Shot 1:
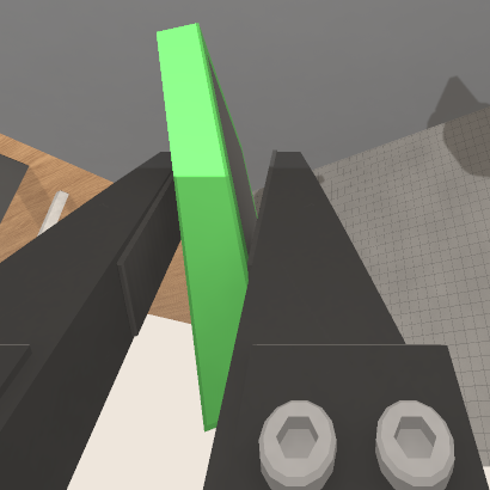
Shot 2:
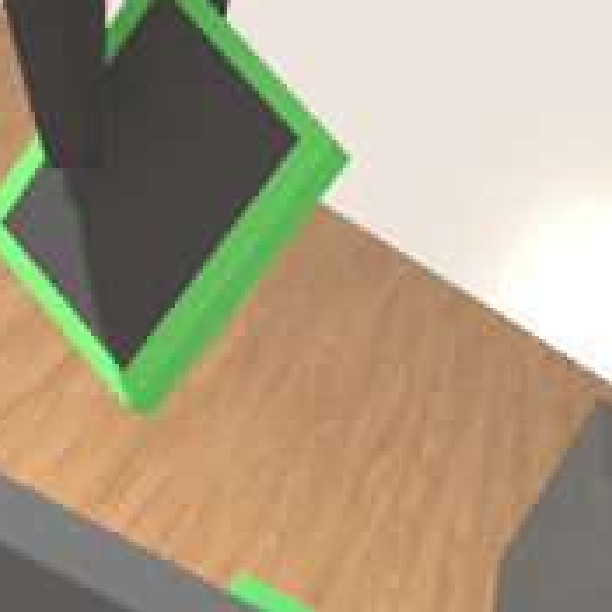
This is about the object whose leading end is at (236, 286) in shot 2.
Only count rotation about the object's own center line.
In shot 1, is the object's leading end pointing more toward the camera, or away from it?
Away
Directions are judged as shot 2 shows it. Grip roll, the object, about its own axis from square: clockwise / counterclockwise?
Clockwise
